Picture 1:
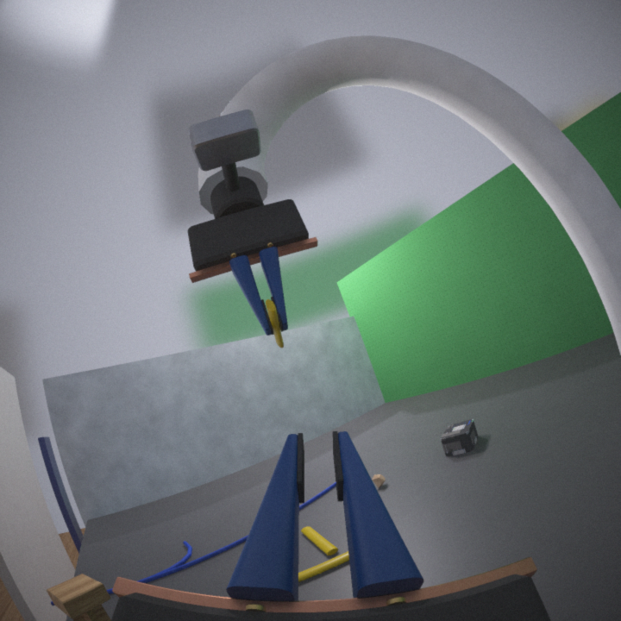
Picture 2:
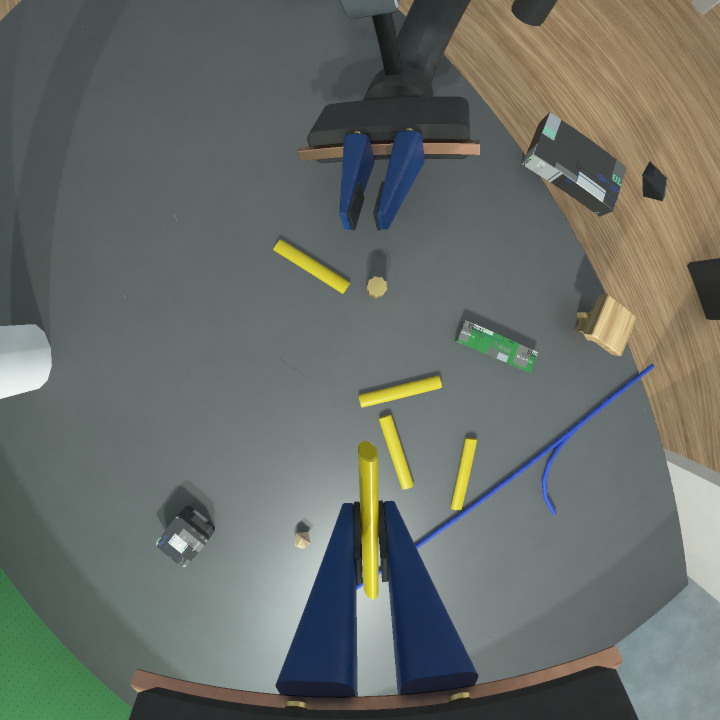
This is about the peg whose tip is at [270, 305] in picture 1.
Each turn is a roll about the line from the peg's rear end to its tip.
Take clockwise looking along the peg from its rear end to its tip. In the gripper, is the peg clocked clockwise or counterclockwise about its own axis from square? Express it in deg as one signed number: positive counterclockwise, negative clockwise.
-11
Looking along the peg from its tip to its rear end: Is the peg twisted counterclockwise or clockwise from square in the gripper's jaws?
counterclockwise
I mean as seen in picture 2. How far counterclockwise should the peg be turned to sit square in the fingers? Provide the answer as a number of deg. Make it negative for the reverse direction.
-11
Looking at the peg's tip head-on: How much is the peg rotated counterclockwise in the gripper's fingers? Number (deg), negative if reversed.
+11
